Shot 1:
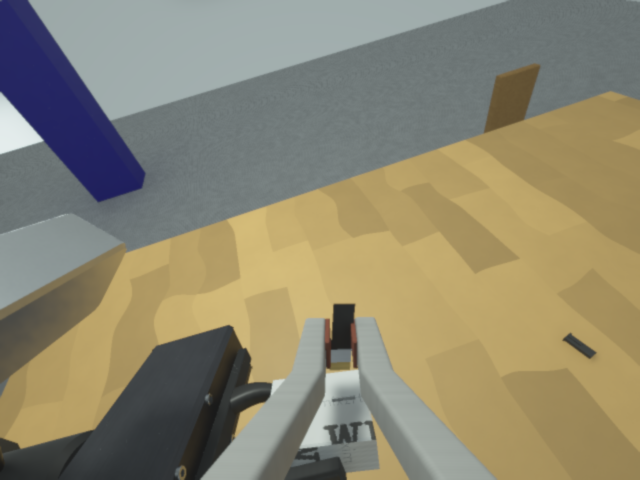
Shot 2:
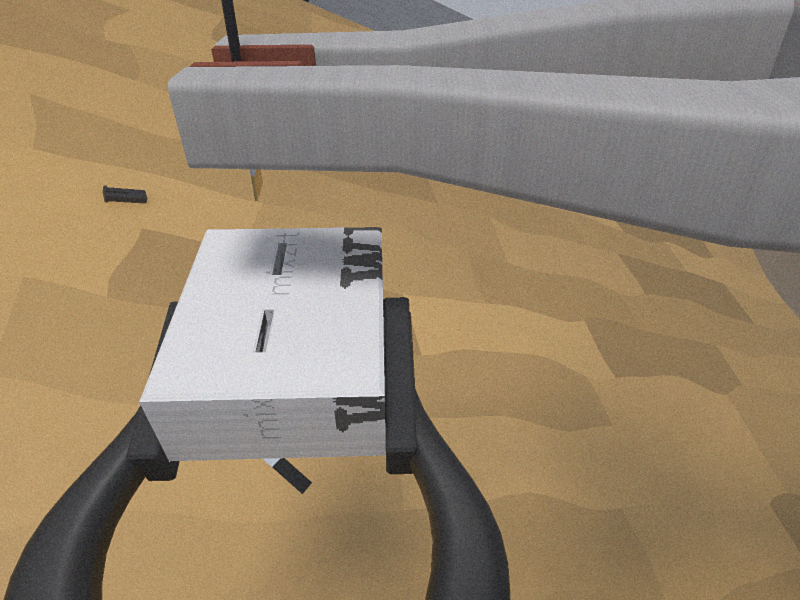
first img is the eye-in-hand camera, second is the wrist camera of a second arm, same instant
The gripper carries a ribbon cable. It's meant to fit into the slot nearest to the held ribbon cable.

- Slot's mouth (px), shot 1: [343, 398]
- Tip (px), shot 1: [339, 369]
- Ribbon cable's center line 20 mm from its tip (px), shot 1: [342, 327]
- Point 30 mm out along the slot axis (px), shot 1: [334, 339]
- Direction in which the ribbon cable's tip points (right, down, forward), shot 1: [-0.03, 0.95, 0.30]
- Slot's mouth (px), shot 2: [279, 257]
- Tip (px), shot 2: [259, 191]
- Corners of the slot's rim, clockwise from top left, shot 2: [278, 241], [287, 241], [280, 273], [271, 274]
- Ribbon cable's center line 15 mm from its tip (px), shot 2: [243, 98]
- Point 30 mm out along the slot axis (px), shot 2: [250, 95]
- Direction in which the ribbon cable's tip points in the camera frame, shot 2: [0.03, 0.85, 0.53]
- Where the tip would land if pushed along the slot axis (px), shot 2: [271, 256]
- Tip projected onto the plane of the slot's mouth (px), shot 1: [343, 395]
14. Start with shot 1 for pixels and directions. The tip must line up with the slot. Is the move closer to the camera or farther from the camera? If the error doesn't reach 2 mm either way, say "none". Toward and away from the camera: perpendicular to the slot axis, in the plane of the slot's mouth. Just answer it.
none
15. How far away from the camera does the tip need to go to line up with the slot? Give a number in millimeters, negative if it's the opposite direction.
-2
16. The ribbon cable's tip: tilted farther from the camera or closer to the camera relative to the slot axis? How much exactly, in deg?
1° closer
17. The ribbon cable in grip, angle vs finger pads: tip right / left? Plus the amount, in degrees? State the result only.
5° left
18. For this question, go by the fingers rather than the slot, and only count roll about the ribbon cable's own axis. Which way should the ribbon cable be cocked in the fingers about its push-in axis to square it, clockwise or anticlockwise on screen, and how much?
clockwise, 8°
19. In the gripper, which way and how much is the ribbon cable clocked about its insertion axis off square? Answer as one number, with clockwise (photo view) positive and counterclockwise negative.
-8°
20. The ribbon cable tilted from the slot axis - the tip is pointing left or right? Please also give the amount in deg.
10° left
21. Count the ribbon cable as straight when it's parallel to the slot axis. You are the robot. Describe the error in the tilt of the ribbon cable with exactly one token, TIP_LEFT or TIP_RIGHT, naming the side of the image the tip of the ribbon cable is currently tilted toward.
TIP_LEFT
